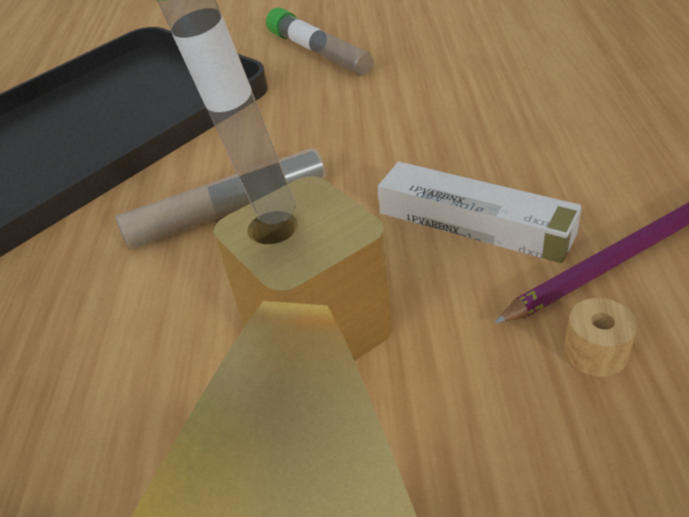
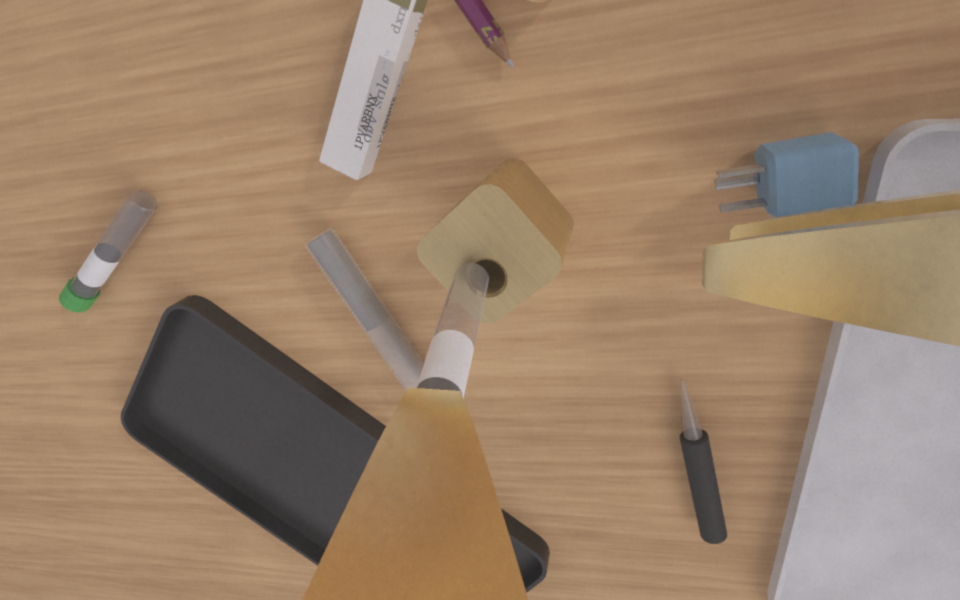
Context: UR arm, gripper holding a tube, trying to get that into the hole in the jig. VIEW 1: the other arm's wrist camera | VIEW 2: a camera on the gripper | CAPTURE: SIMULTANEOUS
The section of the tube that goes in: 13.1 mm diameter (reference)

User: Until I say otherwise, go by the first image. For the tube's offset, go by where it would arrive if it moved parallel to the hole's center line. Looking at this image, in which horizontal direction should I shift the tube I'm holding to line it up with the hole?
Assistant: To the left.

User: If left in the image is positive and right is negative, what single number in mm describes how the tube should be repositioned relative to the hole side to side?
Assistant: +2.5 mm

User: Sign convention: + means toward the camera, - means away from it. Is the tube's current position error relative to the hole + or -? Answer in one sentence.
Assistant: The error is -.

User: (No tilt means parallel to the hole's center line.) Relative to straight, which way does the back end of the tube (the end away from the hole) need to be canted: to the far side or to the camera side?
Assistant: Far side

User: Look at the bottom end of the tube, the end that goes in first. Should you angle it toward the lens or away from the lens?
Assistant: toward

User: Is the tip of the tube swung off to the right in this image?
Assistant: Yes.

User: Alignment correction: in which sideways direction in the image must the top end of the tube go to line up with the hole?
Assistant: Right

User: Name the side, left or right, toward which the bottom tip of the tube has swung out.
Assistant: right
